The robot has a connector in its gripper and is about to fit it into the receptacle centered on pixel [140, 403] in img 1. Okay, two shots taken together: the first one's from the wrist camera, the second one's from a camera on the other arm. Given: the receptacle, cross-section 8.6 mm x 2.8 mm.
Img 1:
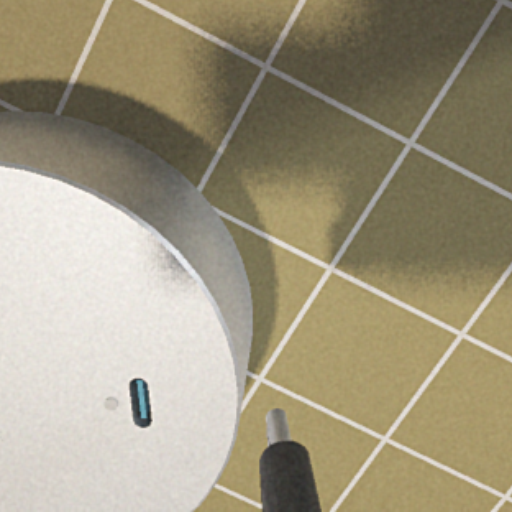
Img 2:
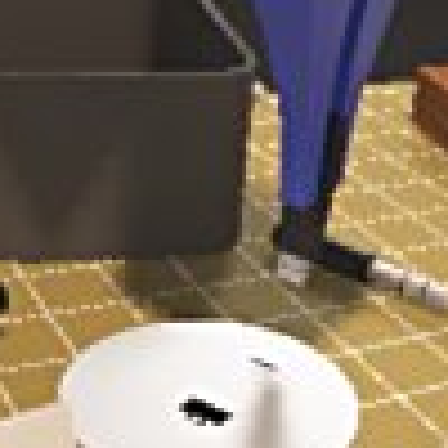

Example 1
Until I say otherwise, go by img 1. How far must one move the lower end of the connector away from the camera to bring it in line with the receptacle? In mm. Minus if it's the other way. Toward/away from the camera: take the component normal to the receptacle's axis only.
10.9

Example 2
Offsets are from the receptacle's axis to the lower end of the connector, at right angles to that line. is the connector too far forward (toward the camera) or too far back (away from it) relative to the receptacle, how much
too far forward, 10.9 mm

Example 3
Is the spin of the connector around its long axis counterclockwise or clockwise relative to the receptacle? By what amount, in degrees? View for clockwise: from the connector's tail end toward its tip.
0°

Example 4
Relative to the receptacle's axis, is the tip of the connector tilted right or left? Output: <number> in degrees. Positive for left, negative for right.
11

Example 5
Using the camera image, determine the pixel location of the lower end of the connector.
(276, 434)

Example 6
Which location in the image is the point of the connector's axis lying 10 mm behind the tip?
(288, 501)

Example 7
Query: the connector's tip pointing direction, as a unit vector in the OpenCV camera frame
[-0.13, -0.36, 0.93]

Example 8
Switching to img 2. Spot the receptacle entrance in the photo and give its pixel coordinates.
(264, 364)

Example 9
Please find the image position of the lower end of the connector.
(289, 279)

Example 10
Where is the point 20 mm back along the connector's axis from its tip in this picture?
(307, 205)

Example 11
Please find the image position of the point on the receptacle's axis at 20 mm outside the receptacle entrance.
(272, 292)

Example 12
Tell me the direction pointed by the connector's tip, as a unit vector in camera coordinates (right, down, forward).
[-0.21, 0.94, 0.26]

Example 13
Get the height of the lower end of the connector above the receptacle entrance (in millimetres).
12.9

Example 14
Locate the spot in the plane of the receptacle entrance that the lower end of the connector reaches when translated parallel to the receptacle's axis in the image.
(284, 322)

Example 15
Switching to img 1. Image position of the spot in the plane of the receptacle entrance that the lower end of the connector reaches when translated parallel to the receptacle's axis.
(282, 367)

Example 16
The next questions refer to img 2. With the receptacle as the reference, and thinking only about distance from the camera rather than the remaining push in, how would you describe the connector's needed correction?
Closer to the camera

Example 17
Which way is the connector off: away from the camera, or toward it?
away
